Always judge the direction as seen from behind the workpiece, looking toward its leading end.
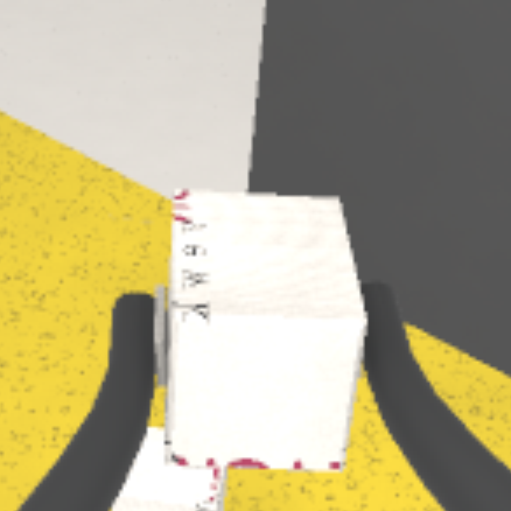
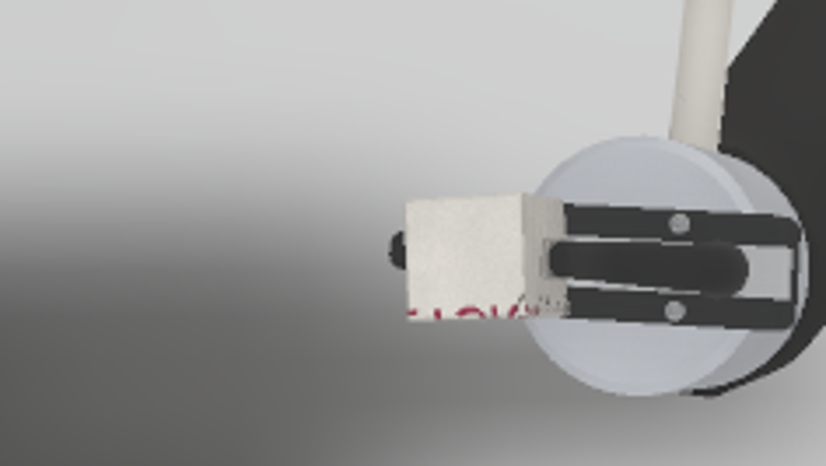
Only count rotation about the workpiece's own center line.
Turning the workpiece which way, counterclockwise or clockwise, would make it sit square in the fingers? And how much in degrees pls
Counterclockwise, 6°
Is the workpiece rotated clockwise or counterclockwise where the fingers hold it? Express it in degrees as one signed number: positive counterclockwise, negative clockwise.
-6
